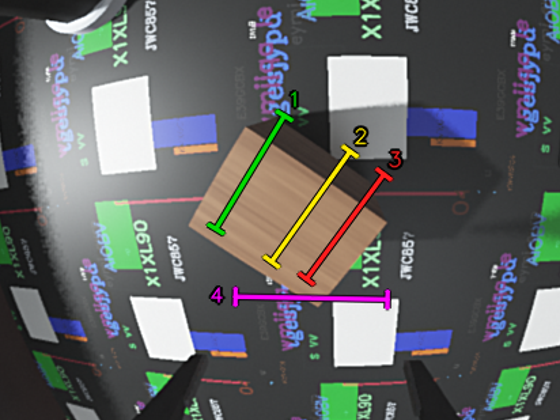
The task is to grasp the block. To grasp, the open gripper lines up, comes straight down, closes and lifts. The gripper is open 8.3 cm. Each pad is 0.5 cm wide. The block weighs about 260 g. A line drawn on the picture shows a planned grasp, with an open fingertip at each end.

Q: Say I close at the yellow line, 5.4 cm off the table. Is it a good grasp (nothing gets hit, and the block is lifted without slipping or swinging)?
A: Yes
